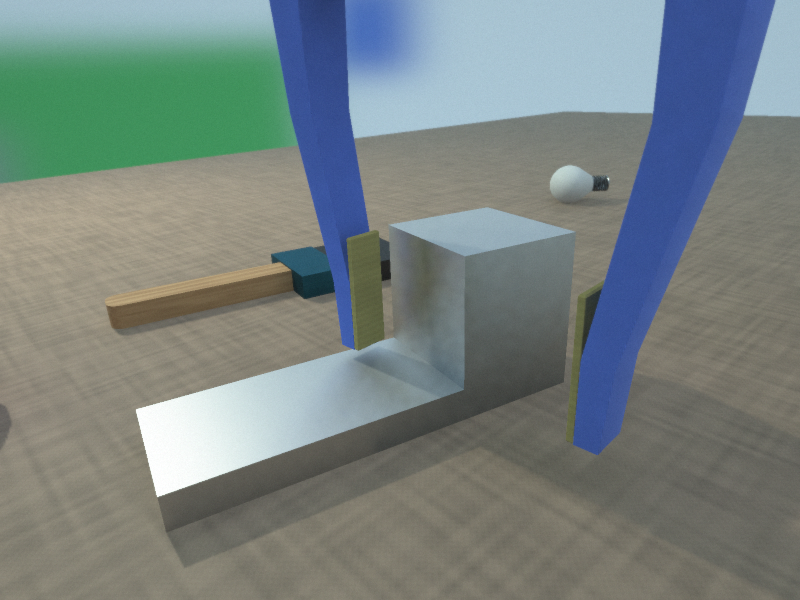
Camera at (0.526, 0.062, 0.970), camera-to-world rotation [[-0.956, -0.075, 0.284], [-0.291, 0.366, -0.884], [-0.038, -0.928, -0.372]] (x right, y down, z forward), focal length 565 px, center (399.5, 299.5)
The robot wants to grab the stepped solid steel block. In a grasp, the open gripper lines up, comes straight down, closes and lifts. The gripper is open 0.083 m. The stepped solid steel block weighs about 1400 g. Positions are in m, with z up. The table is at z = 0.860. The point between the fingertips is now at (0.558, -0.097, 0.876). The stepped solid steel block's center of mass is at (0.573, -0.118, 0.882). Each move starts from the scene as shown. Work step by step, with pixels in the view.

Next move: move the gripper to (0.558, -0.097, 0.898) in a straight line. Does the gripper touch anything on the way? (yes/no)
Path of the gripper's tip: (459, 381) to (459, 319)
Height above the table: 0.016 m to 0.038 m
Nothing is in the way.
Answer: no

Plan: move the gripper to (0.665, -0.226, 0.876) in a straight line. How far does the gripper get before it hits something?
Path of the gripper's tip: (459, 381) to (322, 250)
Height above the table: 0.016 m to 0.016 m
After 0.040 m, a finger hits the stepped solid steel block at (516, 244).
Answer: About 0.040 m

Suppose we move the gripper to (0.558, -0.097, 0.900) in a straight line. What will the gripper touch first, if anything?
Path of the gripper's tip: (459, 381) to (459, 314)
Height above the table: 0.016 m to 0.040 m
Nothing is in the way.
Answer: Nothing

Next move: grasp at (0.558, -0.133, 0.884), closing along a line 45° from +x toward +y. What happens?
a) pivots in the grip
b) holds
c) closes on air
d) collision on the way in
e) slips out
Open fingertips: (379, 342) and (562, 294)
Their height above the table: 0.024 m
Way in: clear.
The fingers overlap it by 0.034 m from their tips.
Width at the pads: 0.045 m
Once gripped, the pads press on it head-on.
Weight: about 1400 g
Center of mass: (429, 334), 0.021 m horizontally from the middle of where it's gripped
The pads can hold that.
Answer: b

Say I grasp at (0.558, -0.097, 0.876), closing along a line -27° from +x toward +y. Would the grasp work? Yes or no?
Open fingertips: (372, 345) and (577, 430)
Their height above the table: 0.016 m
Way in: clear.
The fingers overlap it by 0.042 m from their tips.
They meet a corner or a slope.
That's too steep for friction to hold.
Answer: No

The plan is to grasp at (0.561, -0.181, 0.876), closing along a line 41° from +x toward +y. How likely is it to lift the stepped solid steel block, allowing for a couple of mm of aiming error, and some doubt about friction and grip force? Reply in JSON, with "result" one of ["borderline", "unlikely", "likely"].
Open fingertips: (407, 307) and (561, 275)
Their height above the table: 0.016 m
Way in: clear.
Between the pads: nothing. They close 0.005 m to the side of it.
Answer: {"result": "unlikely"}

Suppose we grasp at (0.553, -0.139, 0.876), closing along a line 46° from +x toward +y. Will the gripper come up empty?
Open fingertips: (400, 358) and (572, 307)
Their height above the table: 0.016 m
Way in: clear.
The fingers overlap it by 0.042 m from their tips.
Width at the pads: 0.045 m
Once gripped, the pads press on it head-on.
Weight: about 1400 g
Center of mass: (429, 334), 0.020 m horizontally from the middle of where it's gripped
The pads can hold that.
Answer: No.
